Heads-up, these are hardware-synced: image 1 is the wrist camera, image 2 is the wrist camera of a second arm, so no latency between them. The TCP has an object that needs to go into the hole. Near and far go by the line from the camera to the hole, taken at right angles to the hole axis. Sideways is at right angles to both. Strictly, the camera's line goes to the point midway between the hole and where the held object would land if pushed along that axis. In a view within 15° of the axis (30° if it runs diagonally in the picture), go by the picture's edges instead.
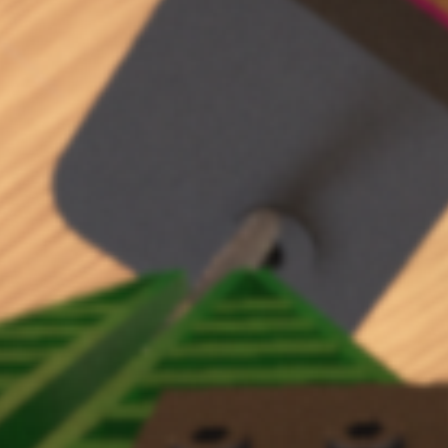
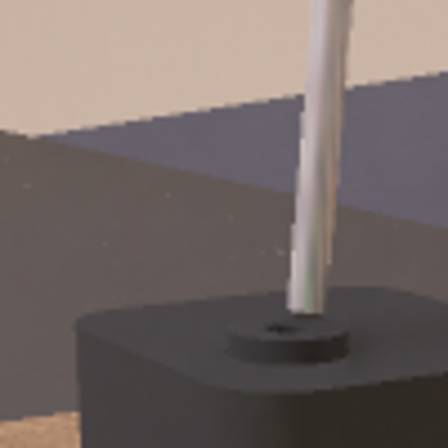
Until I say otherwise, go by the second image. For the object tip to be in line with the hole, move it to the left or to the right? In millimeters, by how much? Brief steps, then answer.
Tip at (306,317), hole at (287,327)
Gap along the axis ≈ 0.3 mm
Pushed straight in, it lands at (306,319)
Its miss has a component of 18.6 px to the right
Scale that way ≈ 9.66 px/mm
Offset = 18.6 / 9.66 = 1.9 mm
Final answer: 1.9 mm left
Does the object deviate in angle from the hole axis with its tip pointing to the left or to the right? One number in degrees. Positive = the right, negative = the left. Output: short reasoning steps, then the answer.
Tip at (306,317)
30 mm back along its center line: (331,18)
If it were straight, that would be at (306,16)
The difference has a component of 25.2 px to the right
At about 10.04 px/mm, that's 25.2 / 10.04 = 2.5 mm
Its tail end leans asin(2.5 / 30) = 5° that way, so its tip points to the left
Final answer: -5
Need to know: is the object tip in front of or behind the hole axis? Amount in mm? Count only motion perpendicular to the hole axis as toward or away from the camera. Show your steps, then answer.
The second image: tip at (306,317), hole at (287,327)
The first image: tip at (266,223), hole at (268,256)
Let g be the gap along the axis, d the offset away from the second image's camera, and s the offset to the right in the second image
s ≈ 1.9 mm
In the second image it looks 1.1 mm out along the axis: 0.98 g + 0.21 d = 1.1
In the first image it looks -2.3 mm across the axis (right is positive): -0.81 d + 0.58 s = -2.3
Solving: g = 0.2 mm, d = 4.2 mm
Final answer: 4.2 mm behind
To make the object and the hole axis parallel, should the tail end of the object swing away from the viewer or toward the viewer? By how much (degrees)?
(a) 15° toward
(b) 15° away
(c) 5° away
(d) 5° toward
d
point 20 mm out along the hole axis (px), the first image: (235,313)
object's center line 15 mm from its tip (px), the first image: (247,248)
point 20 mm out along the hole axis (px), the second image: (287,127)
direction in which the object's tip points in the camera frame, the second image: [-0.09, 0.96, 0.26]
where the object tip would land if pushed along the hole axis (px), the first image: (266,222)
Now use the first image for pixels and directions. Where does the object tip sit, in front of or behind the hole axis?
in front
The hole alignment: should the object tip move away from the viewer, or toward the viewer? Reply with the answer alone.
away
